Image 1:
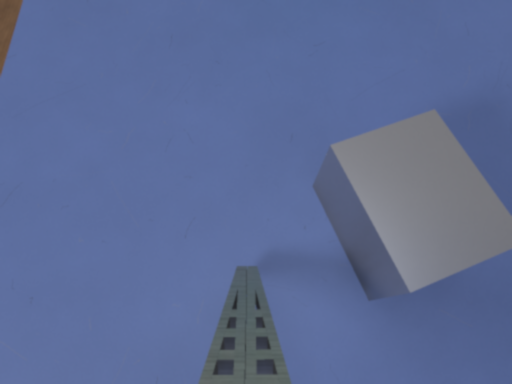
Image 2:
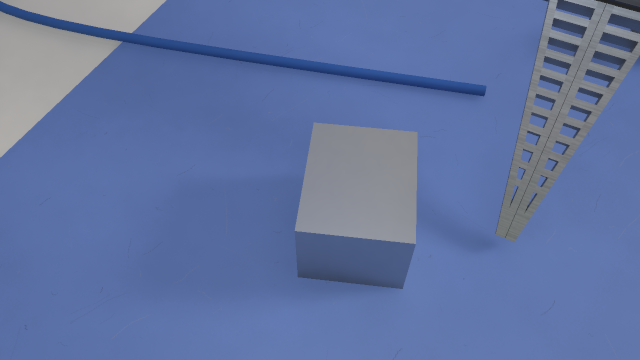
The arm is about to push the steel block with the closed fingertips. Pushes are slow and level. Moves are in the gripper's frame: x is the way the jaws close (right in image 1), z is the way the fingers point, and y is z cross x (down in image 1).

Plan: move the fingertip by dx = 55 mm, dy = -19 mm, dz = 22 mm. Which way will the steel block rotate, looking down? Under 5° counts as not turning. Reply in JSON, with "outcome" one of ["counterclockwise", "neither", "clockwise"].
{"outcome": "clockwise"}

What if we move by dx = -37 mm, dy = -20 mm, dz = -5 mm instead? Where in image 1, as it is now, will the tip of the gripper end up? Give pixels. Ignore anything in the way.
[153, 241]

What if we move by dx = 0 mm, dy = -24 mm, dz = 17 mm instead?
[247, 205]

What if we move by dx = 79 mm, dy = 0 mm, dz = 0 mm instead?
[428, 271]
